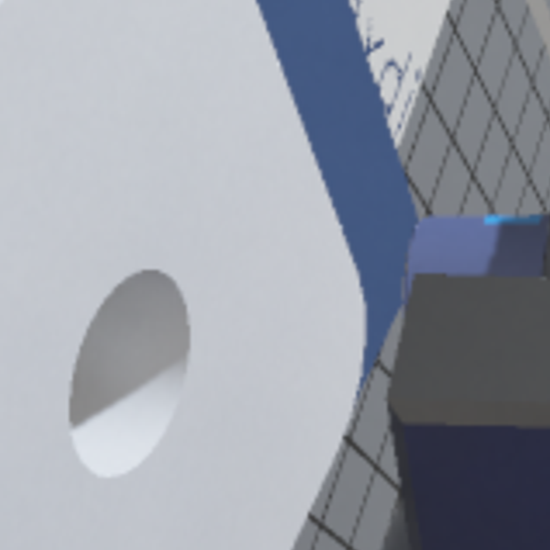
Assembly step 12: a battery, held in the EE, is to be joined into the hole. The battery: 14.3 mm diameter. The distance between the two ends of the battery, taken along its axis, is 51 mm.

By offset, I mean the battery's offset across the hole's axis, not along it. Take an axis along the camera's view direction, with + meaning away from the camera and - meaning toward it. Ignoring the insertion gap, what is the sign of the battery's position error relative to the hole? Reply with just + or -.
+
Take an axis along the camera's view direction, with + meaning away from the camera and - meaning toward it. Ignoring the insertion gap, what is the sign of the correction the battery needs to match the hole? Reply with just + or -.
-
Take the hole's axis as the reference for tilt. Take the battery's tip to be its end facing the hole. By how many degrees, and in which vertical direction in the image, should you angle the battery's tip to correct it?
11° up
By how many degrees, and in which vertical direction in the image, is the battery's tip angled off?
11° down
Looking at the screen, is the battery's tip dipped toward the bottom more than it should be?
Yes
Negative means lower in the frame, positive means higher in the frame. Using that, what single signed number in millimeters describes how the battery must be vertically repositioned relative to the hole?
-7.8 mm
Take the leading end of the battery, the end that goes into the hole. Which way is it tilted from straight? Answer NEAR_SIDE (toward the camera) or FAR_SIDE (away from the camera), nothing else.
NEAR_SIDE
